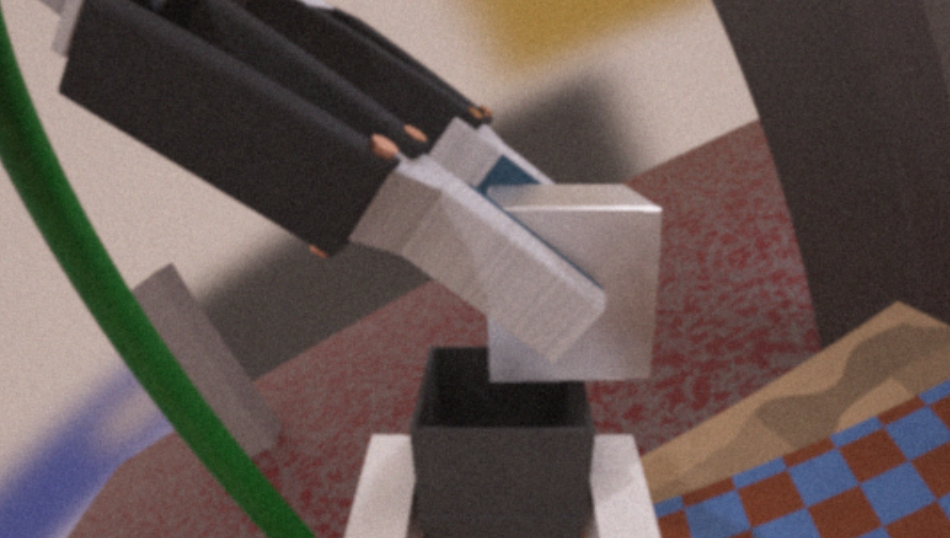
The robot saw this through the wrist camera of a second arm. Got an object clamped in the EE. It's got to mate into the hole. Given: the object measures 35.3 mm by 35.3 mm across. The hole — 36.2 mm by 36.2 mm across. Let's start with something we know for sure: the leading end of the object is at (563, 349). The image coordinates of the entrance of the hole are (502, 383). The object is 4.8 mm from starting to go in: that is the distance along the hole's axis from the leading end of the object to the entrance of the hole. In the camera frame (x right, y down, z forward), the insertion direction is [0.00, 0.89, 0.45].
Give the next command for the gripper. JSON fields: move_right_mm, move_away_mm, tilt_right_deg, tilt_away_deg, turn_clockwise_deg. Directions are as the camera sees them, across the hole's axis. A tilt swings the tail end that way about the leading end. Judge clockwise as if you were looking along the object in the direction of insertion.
{"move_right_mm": -14.4, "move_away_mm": -9.3, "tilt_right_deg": 2, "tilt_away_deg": -3, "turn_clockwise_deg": 0}
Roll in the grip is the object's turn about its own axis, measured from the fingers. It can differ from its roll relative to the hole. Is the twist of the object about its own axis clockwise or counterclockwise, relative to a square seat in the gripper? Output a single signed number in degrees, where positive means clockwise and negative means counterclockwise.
-9.5
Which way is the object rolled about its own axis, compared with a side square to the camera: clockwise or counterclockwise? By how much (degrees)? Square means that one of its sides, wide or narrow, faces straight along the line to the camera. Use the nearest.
counterclockwise, 6.1°
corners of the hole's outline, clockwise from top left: (434, 348), (570, 348), (588, 427), (416, 427)
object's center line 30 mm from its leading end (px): (564, 229)
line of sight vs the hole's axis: 59.1°
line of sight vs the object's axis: 65.9°
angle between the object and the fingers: 51.3°
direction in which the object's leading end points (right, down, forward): [0.02, 0.92, 0.40]
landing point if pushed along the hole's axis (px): (562, 365)
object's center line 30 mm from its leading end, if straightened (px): (568, 230)
